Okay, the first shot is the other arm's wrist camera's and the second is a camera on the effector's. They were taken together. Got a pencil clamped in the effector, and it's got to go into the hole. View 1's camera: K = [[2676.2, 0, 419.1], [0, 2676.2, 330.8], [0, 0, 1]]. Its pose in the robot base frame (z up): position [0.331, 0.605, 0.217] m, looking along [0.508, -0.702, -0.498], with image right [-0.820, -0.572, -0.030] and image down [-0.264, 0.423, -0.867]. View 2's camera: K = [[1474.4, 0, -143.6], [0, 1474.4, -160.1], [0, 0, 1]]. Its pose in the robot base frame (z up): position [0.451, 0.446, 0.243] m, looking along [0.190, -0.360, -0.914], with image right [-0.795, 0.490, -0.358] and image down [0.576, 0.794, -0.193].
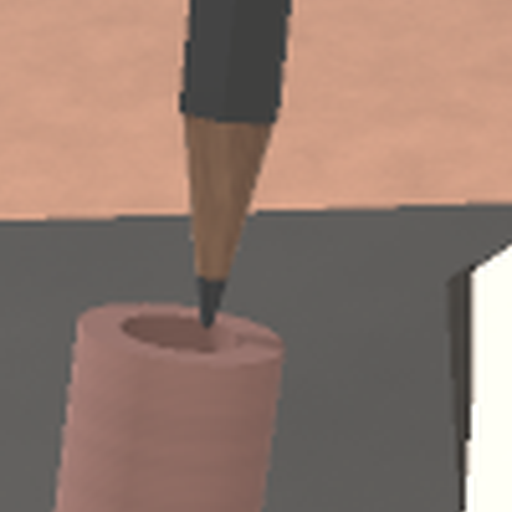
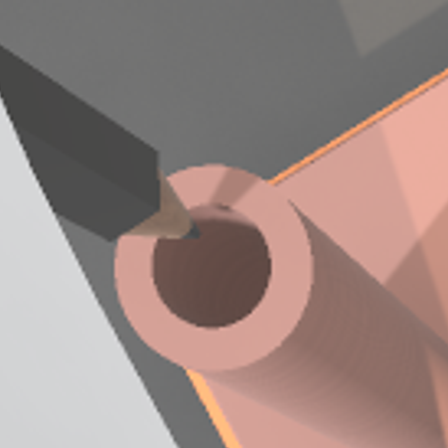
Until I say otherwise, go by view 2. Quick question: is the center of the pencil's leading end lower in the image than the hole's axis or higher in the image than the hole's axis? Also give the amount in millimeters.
Higher, 3.1 mm

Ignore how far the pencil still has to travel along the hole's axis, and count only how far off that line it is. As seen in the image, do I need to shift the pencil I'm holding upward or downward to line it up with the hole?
downward

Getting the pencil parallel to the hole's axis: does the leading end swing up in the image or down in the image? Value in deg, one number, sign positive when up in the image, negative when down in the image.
0

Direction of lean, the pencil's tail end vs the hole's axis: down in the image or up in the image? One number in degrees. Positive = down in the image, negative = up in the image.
0

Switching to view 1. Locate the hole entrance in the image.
(182, 333)

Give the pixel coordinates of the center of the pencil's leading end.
(206, 327)

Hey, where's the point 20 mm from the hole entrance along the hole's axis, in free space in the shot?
(210, 121)

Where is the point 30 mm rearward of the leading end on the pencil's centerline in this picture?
(240, 7)

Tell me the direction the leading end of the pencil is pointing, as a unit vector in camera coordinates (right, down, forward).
[-0.12, 0.97, 0.22]

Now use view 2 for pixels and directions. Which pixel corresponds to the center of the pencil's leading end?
(195, 233)

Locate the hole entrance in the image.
(210, 265)

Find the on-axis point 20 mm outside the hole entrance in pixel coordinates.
(137, 215)

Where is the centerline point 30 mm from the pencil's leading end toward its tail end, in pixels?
(62, 154)

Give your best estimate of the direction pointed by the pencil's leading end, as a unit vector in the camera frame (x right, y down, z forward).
[0.53, 0.41, 0.74]

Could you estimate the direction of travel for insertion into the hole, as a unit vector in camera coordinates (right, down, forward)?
[0.49, 0.43, 0.76]

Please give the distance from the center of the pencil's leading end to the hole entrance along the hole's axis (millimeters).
0.2 mm

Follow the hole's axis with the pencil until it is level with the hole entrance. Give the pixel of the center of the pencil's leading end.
(196, 234)

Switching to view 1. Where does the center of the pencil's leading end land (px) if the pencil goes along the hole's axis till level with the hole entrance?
(206, 329)

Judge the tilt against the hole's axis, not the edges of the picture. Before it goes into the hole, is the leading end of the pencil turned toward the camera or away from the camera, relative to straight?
toward

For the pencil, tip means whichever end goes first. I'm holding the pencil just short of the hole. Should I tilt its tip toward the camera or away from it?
Away from the camera.

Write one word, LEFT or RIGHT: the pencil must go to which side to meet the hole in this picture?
LEFT

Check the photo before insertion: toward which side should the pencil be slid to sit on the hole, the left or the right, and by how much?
The left, 2.2 mm
